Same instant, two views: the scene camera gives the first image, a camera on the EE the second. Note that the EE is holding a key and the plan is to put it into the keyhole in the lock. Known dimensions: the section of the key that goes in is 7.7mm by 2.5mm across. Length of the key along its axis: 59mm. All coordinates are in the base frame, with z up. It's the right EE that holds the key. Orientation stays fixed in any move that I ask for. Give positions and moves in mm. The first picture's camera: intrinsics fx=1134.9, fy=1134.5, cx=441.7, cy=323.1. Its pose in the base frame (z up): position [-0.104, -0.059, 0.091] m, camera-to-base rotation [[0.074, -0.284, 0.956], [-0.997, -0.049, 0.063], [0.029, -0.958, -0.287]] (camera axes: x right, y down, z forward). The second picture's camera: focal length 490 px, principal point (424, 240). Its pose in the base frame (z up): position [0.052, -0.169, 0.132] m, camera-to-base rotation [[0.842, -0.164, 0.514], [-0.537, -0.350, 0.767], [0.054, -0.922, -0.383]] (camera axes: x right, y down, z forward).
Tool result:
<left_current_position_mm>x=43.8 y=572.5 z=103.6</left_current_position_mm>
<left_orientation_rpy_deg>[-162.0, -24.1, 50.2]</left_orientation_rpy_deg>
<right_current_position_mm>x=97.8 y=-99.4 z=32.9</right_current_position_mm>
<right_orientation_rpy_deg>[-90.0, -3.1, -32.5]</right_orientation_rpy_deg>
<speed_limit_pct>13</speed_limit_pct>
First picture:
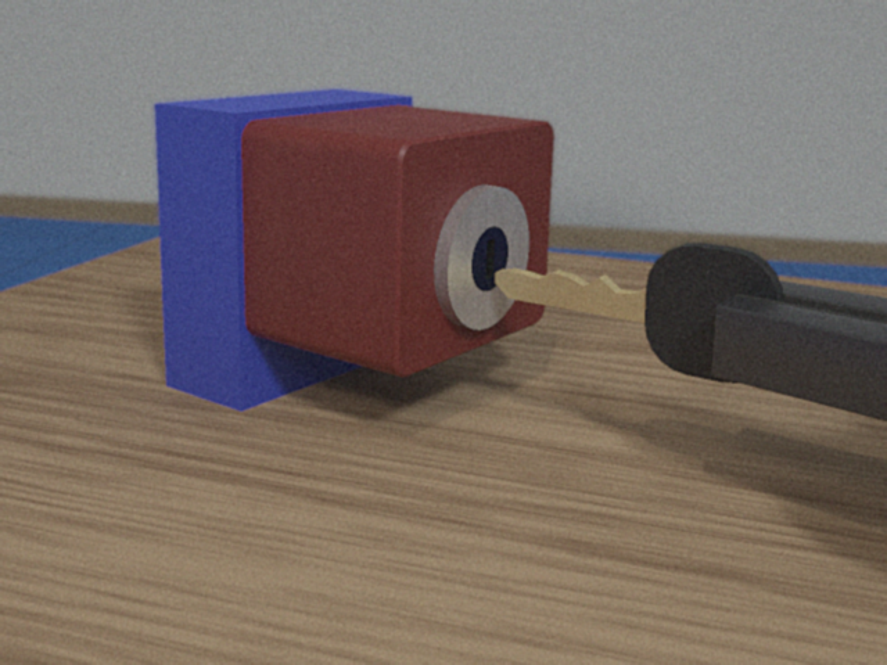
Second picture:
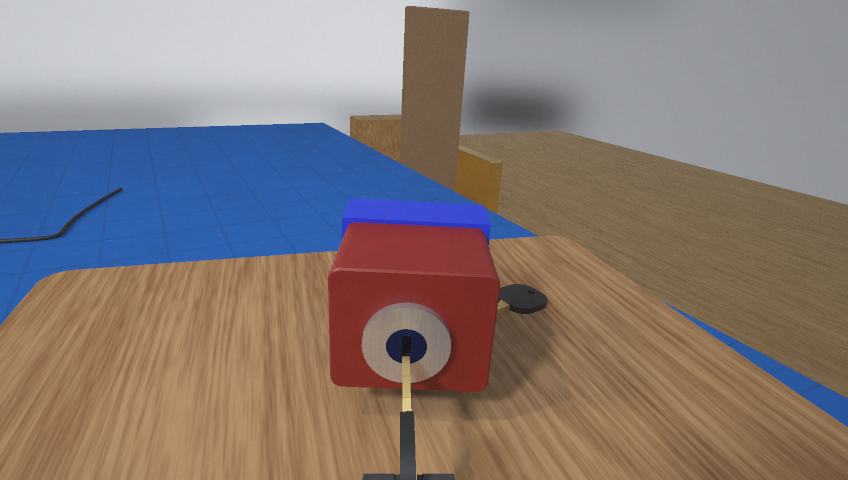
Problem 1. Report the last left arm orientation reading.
[-162.0, -24.1, 50.2]
